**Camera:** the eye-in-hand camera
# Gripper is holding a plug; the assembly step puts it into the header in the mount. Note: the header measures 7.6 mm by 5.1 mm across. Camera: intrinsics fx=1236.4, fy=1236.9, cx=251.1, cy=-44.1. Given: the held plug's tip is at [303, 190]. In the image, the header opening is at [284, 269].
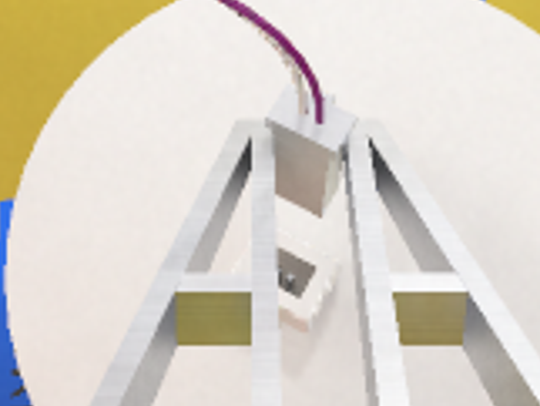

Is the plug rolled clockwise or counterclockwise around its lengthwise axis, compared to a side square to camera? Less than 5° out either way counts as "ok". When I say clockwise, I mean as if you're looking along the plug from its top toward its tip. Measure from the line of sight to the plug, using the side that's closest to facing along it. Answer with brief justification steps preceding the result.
Across its tip, its midline runs from [277, 177] to [329, 204]
Square to the camera, that would run from [274, 187] to [333, 194]
So it's rolled about 22° clockwise
Final answer: Clockwise
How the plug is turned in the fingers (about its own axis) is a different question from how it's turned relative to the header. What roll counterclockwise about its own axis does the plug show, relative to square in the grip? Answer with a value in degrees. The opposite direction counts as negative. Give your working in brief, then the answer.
Across its tip, its midline runs from [277, 177] to [329, 204]
Square in the fingers, that would run from [273, 190] to [333, 190]
So it's rolled about 29° clockwise
Final answer: -29
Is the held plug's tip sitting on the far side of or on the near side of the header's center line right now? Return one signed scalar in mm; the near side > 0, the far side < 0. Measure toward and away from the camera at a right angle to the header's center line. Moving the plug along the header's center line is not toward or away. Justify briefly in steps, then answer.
Tip at [303, 190], header at [284, 269]
Gap along the axis ≈ 27.7 mm
Pushed straight in, it lands at [296, 274]
Its miss has a component of 3.7 px to the near side
Scale that way ≈ 7.07 px/mm
Offset = 3.7 / 7.07 = 0.5 mm
Final answer: 0.5
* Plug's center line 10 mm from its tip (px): [308, 149]
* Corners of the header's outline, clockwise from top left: [269, 241], [317, 267], [299, 299], [251, 272]
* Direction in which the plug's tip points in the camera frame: [-0.02, 0.61, 0.79]
